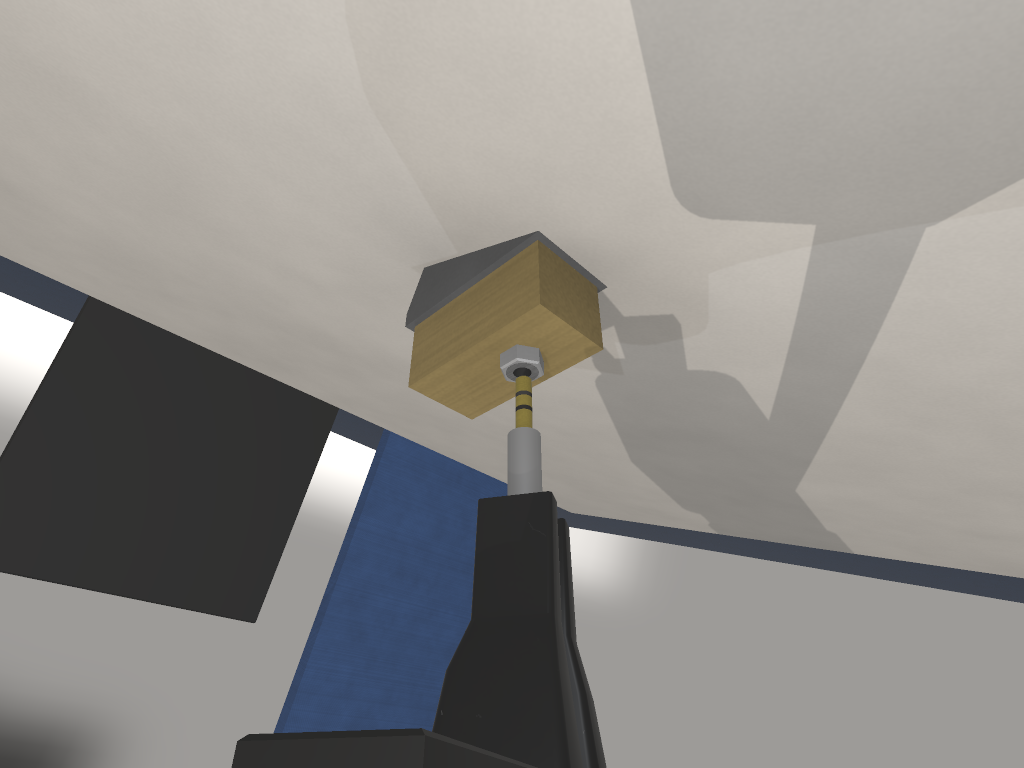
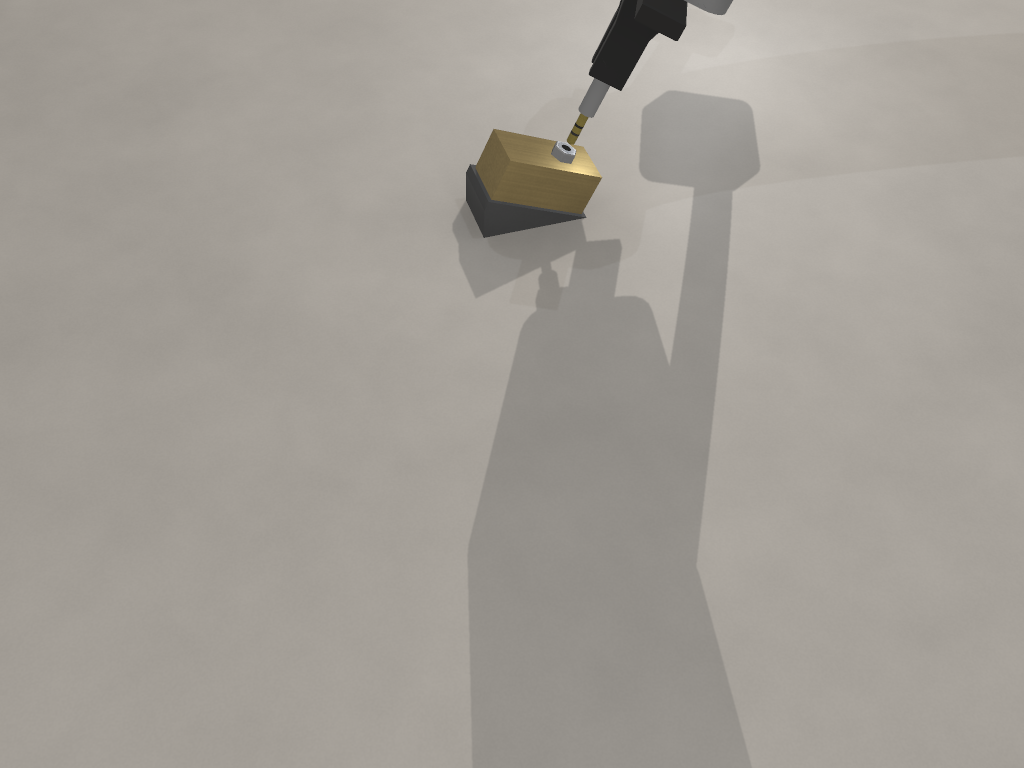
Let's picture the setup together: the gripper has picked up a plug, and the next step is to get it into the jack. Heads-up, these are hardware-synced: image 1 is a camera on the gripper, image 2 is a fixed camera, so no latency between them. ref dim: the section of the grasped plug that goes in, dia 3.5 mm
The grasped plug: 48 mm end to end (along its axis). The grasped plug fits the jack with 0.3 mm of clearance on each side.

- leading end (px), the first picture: [523, 378]
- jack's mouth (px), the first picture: [522, 372]
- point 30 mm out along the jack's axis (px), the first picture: [523, 500]
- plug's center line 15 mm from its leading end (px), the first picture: [524, 439]
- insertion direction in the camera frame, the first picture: [0.00, -0.82, 0.57]
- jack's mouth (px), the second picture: [566, 147]
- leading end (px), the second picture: [570, 142]
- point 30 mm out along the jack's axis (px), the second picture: [601, 81]
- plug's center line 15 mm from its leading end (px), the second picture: [587, 110]
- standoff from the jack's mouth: 2.2 mm
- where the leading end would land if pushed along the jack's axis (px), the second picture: [567, 147]
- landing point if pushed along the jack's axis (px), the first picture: [523, 370]
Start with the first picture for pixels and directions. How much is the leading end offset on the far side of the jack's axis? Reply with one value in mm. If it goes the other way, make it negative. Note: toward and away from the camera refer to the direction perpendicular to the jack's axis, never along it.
-0.9
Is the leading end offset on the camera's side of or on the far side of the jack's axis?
camera's side
